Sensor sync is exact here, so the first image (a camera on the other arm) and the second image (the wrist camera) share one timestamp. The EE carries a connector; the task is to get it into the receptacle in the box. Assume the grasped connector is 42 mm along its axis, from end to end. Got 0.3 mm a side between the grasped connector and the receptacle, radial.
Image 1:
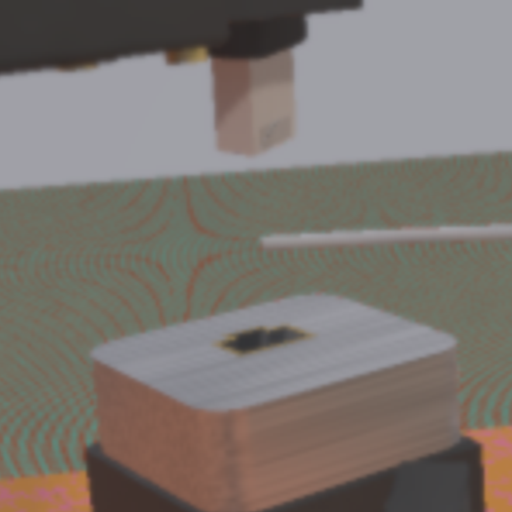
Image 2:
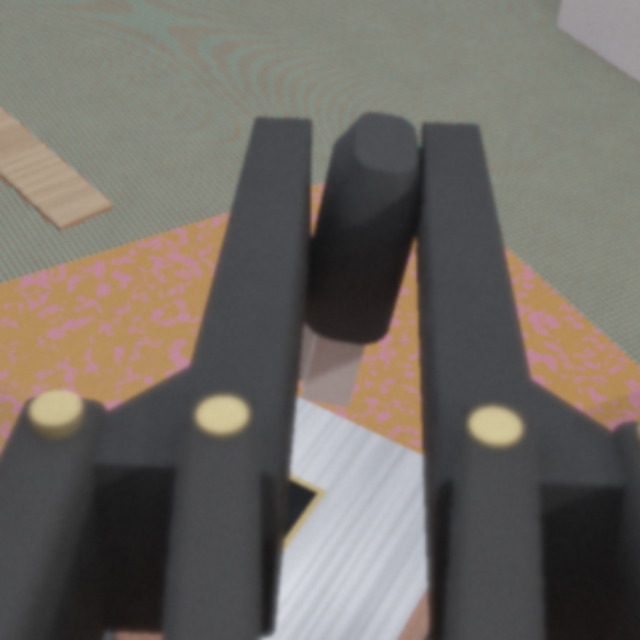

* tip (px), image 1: x=257, y=144
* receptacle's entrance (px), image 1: x=264, y=340
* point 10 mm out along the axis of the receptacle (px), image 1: x=259, y=279
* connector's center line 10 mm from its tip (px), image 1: x=253, y=79
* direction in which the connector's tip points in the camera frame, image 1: [-0.01, 0.92, 0.39]
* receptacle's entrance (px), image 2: x=279, y=509
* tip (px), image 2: x=326, y=372
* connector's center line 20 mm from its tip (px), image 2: x=353, y=269
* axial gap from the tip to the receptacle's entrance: 32.8 mm
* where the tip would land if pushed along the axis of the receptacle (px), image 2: x=307, y=533
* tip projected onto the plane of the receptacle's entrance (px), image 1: x=274, y=350
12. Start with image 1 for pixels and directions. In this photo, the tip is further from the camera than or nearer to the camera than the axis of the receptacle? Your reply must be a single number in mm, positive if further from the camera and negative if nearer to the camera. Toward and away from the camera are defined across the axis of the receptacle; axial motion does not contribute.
-5.9
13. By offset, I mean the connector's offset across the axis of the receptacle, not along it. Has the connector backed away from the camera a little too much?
No
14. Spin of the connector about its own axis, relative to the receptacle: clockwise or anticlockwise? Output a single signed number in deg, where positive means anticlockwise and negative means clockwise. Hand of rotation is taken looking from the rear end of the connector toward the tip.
26
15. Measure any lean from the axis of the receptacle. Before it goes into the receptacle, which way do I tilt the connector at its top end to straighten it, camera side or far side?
Far side
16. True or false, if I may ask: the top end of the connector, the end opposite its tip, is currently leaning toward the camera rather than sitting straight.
True
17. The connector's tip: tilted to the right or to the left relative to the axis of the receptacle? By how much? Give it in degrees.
2° left
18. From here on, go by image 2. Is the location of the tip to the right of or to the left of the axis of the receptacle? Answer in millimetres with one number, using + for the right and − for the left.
4.7
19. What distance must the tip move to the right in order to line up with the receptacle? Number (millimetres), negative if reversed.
-4.7
